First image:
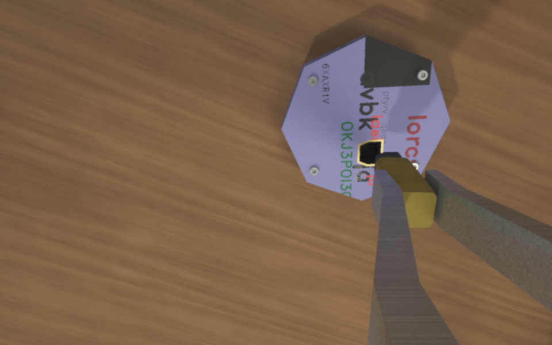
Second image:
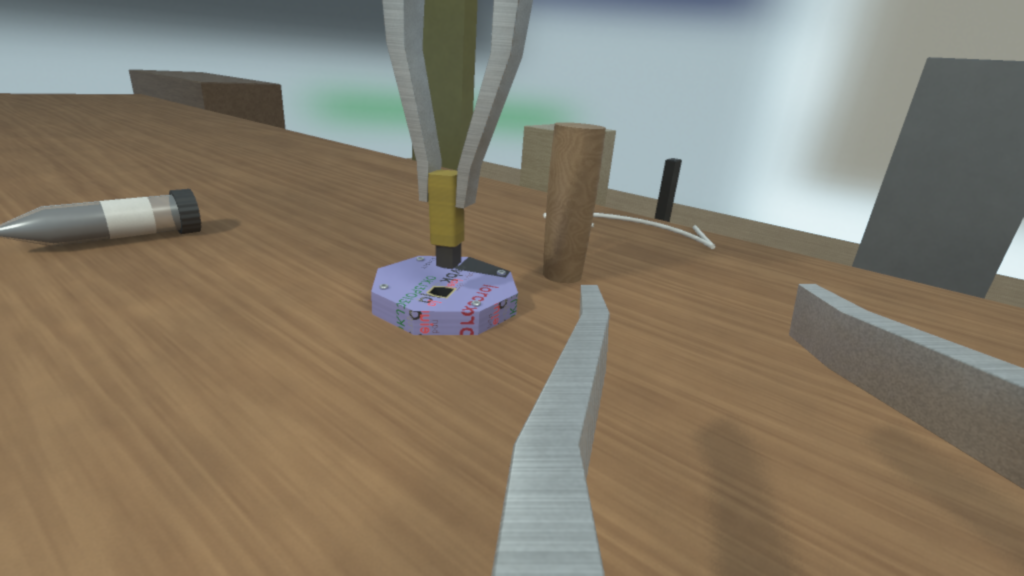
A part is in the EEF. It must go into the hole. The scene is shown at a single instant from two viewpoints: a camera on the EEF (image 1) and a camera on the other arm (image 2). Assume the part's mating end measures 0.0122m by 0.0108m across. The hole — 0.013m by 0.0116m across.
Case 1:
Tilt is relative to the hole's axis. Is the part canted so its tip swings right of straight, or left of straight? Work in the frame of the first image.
Right

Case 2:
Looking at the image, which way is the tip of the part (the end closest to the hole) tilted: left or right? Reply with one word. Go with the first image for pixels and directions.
right

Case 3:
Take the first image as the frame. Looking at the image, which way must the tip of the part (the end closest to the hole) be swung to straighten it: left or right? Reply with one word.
left

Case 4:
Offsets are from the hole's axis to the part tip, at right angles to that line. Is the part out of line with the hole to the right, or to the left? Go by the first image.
right

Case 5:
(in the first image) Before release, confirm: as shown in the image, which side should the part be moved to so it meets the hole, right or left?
Left
